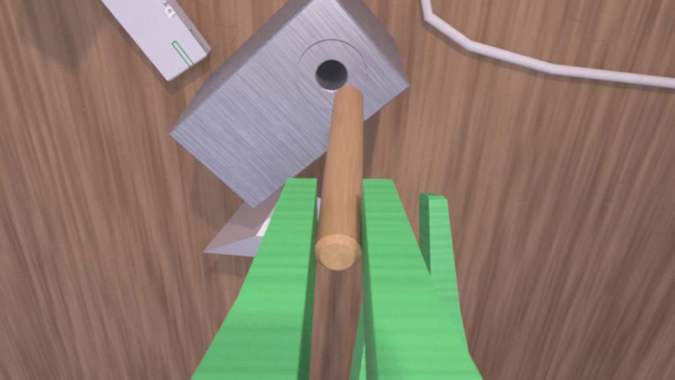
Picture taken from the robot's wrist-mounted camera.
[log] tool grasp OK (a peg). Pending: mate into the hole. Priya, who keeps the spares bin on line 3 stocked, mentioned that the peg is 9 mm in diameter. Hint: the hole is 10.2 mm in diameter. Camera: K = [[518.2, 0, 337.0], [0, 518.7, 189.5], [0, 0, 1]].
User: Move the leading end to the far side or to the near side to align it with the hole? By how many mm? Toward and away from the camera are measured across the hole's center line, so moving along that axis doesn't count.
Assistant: 2 mm to the near side
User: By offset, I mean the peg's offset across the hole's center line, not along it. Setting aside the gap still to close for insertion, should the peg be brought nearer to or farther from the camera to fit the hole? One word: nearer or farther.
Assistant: nearer
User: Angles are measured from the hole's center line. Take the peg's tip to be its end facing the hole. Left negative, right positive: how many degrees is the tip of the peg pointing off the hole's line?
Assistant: 2°
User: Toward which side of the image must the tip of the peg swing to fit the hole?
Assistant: Left
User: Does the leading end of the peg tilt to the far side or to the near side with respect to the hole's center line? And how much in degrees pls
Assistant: 3° to the near side
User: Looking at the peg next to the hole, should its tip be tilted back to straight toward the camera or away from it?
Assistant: Its tip should be tilted back away from the camera.
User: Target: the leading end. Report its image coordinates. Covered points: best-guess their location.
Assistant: (348, 97)
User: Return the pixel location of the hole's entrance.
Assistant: (331, 75)
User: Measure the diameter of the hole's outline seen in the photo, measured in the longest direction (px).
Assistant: 31
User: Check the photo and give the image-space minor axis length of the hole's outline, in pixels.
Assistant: 30
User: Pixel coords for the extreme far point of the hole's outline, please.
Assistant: (331, 90)
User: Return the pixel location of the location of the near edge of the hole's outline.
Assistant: (331, 60)
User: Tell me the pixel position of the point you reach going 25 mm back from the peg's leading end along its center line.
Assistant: (346, 136)
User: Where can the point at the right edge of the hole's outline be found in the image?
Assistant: (347, 76)
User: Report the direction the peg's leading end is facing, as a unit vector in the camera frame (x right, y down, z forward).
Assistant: [0.05, -0.55, 0.83]
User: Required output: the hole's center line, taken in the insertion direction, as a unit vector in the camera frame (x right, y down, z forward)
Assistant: [0.01, -0.52, 0.86]
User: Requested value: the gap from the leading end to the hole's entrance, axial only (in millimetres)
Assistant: 13
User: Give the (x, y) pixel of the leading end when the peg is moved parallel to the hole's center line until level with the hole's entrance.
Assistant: (348, 83)
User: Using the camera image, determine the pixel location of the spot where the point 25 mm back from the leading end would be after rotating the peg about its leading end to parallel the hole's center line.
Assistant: (349, 132)
